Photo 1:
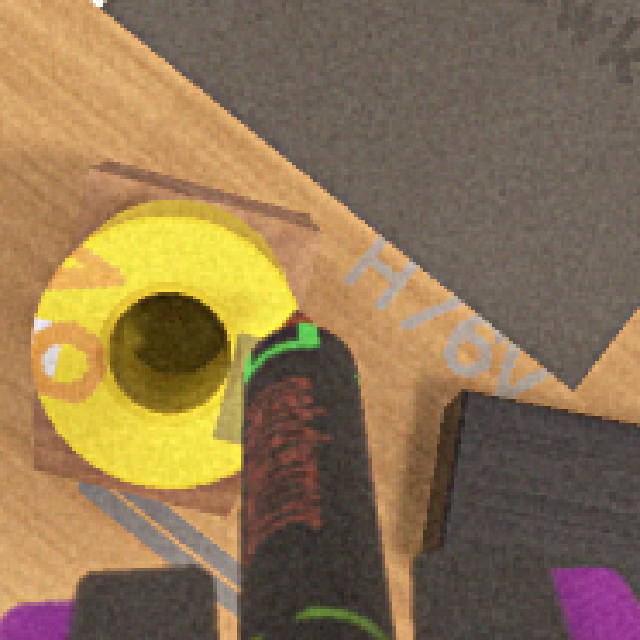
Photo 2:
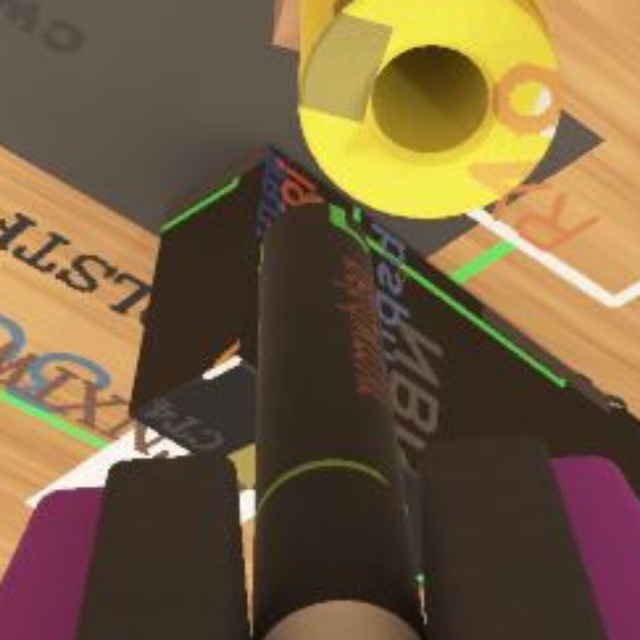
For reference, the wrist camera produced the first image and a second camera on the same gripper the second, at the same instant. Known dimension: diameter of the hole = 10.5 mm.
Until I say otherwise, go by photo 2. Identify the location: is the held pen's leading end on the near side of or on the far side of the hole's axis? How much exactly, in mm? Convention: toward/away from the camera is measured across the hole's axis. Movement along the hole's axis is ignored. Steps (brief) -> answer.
Leading end at [311, 196], hole at [430, 104]
Gap along the axis ≈ 9.2 mm
Pushed straight in, it lands at [311, 147]
Its miss has a component of 36.4 px to the far side
Scale that way ≈ 10.25 px/mm
Offset = 36.4 / 10.25 = 3.6 mm
=> far side, 3.6 mm

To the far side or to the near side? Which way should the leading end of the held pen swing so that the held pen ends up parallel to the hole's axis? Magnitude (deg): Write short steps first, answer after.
If it were straight, the held pen would be seen about 28° from end-on
It's seen about 17° from end-on
Its tail end leans 28 - 17 = 11° to the near side, so its leading end points to the far side
=> near side, 11°

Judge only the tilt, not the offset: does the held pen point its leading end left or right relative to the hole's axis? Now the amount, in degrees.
left, 2°
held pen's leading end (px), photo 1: [296, 315]
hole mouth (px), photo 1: [169, 354]
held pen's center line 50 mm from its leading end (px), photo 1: [313, 581]
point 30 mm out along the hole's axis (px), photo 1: [158, 407]
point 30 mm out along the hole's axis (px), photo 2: [450, 280]
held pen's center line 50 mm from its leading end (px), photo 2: [326, 438]
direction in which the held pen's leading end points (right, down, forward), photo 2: [-0.06, -0.41, 0.91]
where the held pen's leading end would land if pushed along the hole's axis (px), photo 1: [292, 303]

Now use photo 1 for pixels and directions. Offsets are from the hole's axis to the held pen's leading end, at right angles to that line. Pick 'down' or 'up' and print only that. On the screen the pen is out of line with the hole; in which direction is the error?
up

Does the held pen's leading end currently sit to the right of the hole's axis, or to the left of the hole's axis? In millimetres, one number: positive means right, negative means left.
10.5
